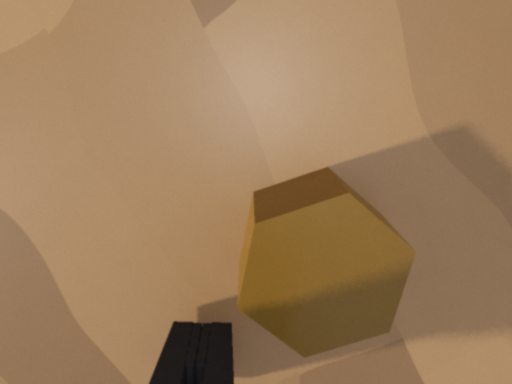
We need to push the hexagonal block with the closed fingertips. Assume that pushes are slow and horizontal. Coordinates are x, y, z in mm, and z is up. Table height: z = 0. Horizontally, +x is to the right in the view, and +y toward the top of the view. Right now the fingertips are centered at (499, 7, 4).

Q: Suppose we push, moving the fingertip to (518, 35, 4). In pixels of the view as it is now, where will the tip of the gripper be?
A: (269, 266)

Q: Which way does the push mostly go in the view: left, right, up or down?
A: up

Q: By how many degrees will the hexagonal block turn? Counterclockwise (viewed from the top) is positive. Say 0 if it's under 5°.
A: -19
